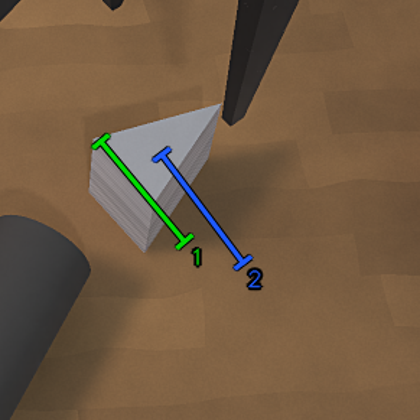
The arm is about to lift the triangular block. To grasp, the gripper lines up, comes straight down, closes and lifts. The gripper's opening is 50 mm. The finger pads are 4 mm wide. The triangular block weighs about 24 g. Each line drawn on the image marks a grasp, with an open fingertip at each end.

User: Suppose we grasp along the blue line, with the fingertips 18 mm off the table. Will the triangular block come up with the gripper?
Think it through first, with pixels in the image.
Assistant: Open fingertips: [161, 154] and [243, 262]
Way in: a finger hits the triangular block at [167, 118].
Answer: No.
